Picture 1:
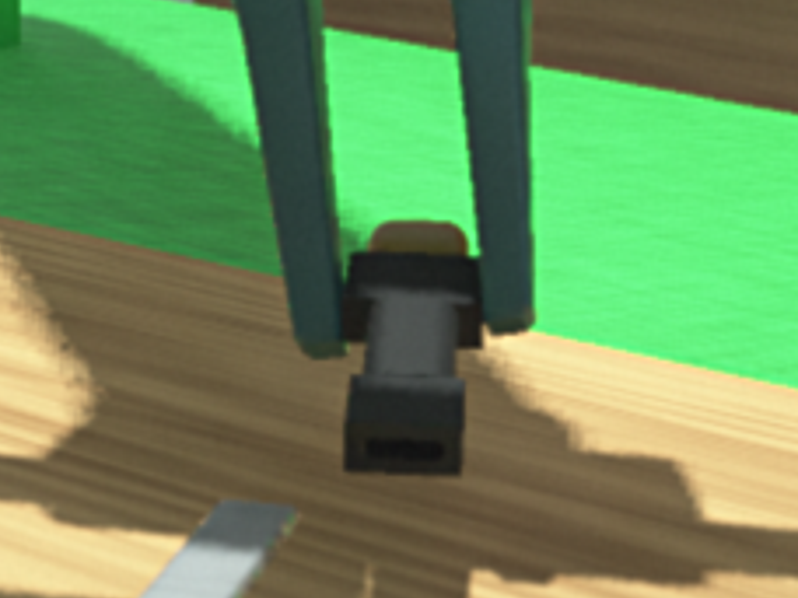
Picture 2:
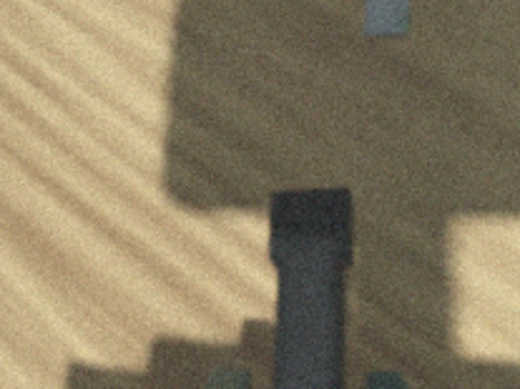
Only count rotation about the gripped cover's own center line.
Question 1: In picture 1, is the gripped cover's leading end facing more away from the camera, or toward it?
toward
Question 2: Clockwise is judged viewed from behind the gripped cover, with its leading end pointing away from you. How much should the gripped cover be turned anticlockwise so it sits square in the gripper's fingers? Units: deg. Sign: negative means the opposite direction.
-11
